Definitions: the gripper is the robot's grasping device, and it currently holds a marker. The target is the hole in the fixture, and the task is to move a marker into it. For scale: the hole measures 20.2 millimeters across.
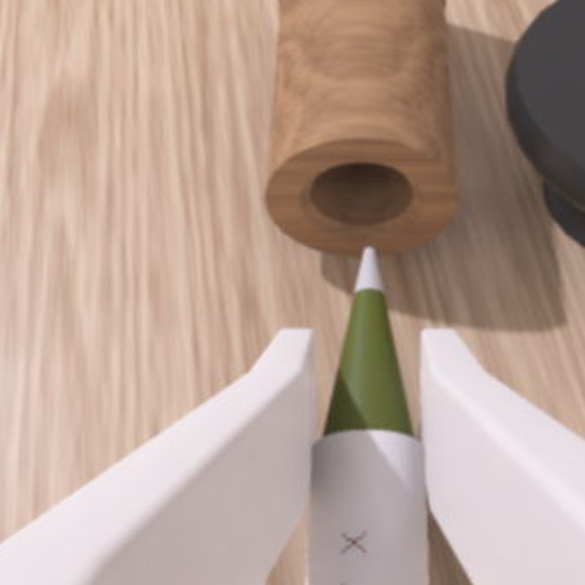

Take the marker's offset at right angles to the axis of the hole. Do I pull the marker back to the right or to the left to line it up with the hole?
left
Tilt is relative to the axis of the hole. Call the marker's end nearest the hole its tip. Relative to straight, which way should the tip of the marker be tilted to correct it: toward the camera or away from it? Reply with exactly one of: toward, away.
away
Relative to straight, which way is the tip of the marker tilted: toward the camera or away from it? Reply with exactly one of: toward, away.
toward
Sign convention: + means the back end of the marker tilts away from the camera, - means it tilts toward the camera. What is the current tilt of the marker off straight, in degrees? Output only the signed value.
+3
